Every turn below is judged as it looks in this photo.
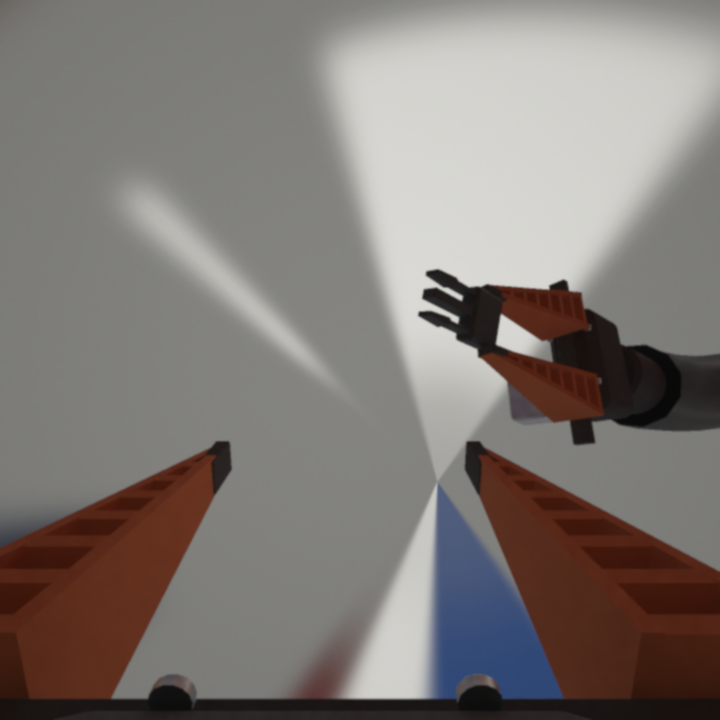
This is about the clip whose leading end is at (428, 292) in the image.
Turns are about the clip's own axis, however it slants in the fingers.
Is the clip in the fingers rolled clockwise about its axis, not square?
yes
